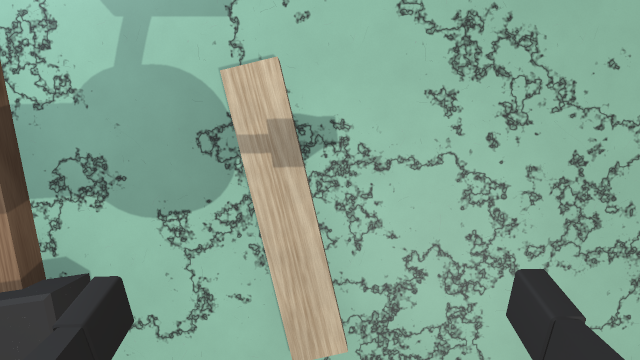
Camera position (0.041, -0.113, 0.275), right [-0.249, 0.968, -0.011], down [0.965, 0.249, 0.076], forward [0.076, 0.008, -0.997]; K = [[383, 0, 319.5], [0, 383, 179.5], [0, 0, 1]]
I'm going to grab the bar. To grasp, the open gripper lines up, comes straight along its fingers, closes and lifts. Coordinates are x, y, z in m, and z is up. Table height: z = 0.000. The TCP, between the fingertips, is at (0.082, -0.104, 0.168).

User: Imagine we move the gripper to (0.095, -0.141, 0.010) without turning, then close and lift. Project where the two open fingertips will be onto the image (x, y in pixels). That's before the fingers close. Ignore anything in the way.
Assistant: (188, 217) and (344, 215)

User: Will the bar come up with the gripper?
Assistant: Yes.

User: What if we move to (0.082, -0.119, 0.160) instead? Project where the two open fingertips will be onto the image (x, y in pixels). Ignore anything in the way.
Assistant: (97, 276) and (449, 270)

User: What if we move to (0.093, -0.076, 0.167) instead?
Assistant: (216, 358) and (589, 353)
